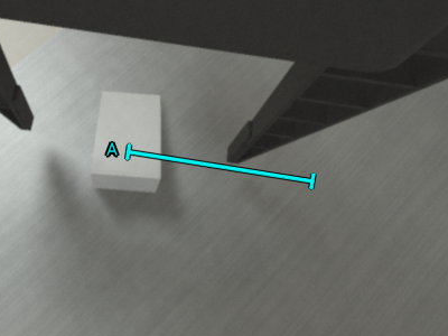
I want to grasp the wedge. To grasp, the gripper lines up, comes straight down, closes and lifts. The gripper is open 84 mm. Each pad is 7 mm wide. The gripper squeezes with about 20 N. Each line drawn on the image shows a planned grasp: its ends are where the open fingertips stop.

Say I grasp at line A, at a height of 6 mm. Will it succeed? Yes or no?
No
